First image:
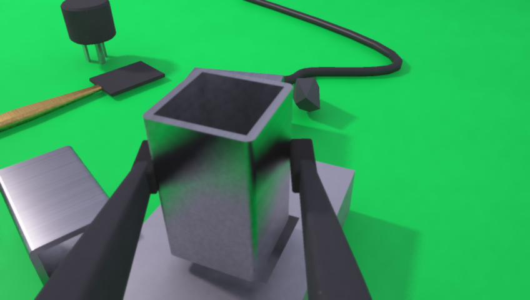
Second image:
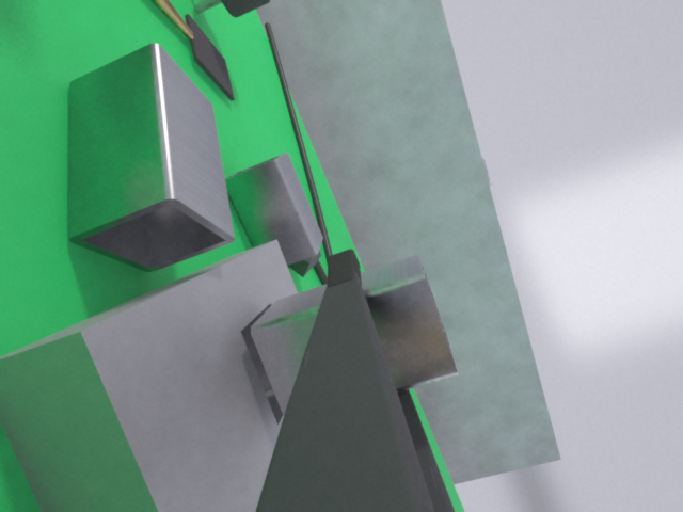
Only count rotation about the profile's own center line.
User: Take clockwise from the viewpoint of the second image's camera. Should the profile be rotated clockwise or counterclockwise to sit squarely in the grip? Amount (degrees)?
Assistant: Counterclockwise, 22.1 deg
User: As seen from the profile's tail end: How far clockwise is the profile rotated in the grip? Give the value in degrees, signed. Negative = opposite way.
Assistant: 22.1
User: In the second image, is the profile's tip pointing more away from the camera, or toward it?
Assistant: Away
